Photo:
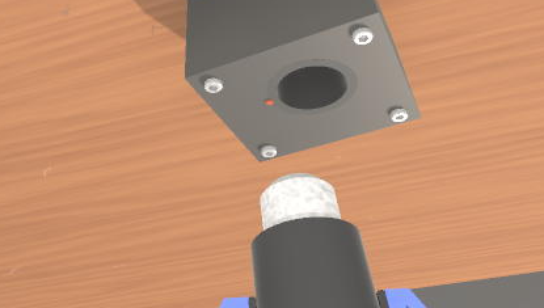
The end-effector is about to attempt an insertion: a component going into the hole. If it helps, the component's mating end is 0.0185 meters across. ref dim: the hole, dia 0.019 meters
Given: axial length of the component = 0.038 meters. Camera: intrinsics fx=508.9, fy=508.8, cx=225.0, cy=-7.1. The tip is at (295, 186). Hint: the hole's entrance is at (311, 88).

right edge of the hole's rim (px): (347, 83)
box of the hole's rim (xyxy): [276, 65, 347, 109]
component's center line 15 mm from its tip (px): (306, 247)
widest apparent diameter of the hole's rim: 71 px
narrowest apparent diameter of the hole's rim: 42 px
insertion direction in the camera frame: [-0.03, -0.67, 0.74]
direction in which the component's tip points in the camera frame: [-0.06, -0.64, 0.76]
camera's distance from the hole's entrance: 14.1 cm
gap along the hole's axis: 21.7 mm
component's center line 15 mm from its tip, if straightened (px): (303, 249)
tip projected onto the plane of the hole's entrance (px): (285, 113)

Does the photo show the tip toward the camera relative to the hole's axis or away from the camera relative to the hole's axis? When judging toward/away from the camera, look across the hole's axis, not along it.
away

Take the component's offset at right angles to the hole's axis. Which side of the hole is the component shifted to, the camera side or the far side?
The far side, 10.0 mm.

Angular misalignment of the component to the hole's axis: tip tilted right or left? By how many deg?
2 deg left

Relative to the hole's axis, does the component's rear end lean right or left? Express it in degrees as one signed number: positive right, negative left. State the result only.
2
